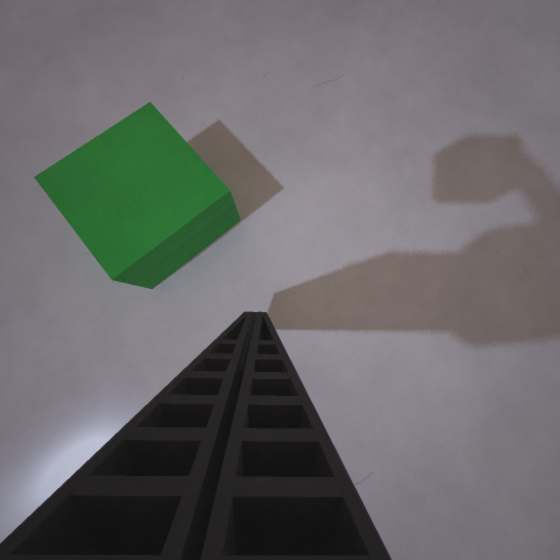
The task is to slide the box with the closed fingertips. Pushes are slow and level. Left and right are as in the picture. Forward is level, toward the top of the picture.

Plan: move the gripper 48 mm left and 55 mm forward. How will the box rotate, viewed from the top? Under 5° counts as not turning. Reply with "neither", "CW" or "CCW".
neither

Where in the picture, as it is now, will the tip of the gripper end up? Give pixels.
(168, 222)
